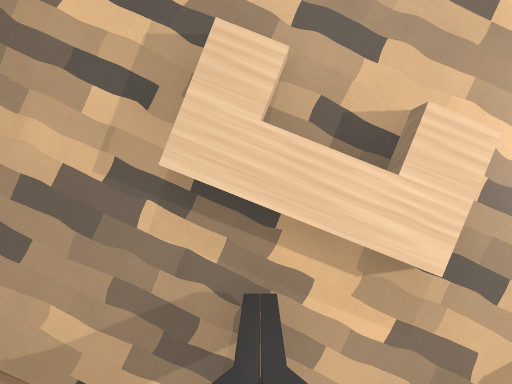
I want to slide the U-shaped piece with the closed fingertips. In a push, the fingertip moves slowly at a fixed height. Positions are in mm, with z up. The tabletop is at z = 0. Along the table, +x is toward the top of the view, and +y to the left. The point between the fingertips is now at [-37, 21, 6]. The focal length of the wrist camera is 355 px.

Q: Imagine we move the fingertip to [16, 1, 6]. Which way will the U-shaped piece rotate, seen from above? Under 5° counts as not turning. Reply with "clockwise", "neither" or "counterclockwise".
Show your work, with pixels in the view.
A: The push goes from [260, 311] to [308, 182].
In the view, it goes mostly up.
The center of mass is at [321, 160].
The push's line passes through the center of mass.
Pushing up, through the center of mass, slides it with almost no turn.
Answer: neither
